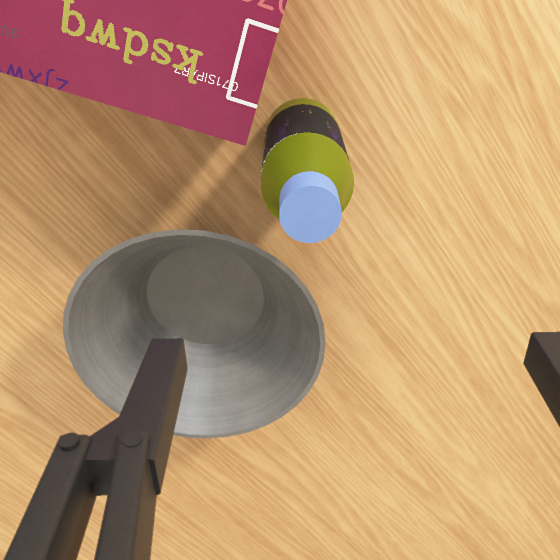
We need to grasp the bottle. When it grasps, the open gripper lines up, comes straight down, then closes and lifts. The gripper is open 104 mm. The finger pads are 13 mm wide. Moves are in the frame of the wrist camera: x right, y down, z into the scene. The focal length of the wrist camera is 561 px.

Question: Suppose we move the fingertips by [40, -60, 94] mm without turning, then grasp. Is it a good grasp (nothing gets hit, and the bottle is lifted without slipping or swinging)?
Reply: No

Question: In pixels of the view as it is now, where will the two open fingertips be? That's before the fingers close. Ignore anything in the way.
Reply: [302, 202] and [523, 197]

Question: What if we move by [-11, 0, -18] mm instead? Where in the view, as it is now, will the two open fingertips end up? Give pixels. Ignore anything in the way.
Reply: [136, 363] and [517, 357]

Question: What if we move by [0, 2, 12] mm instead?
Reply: [191, 356] and [510, 351]

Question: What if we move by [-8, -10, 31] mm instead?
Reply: [178, 314] and [466, 309]

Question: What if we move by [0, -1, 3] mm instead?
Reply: [187, 350] and [523, 344]

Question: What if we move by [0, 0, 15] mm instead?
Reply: [193, 348] and [506, 343]

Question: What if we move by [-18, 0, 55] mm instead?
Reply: [163, 336] and [420, 332]

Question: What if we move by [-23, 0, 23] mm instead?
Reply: [130, 345] and [430, 340]
